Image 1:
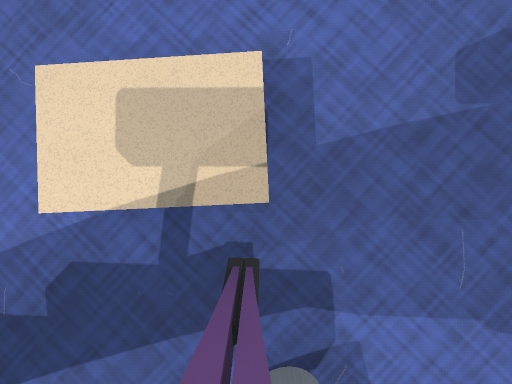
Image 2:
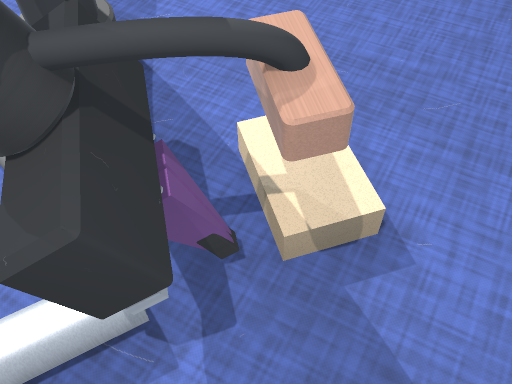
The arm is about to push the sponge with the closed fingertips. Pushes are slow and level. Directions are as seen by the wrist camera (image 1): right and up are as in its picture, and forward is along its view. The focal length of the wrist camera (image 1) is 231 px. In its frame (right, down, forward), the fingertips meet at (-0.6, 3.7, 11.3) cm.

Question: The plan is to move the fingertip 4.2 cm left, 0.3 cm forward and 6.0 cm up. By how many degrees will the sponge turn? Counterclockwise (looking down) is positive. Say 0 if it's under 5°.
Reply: 0
